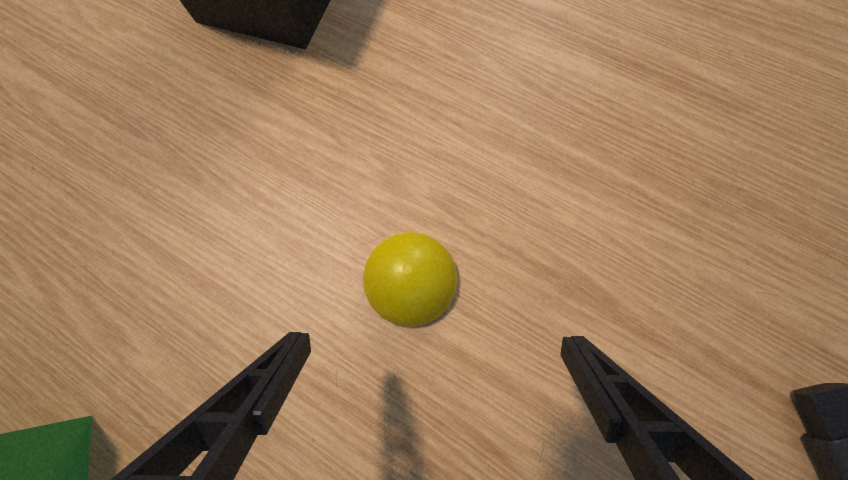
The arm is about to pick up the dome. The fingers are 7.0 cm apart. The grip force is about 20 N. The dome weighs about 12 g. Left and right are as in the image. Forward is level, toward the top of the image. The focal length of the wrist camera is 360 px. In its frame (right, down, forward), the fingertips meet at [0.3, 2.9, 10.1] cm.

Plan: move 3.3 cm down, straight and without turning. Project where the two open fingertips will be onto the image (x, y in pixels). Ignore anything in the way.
[340, 342] and [530, 345]

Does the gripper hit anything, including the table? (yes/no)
no
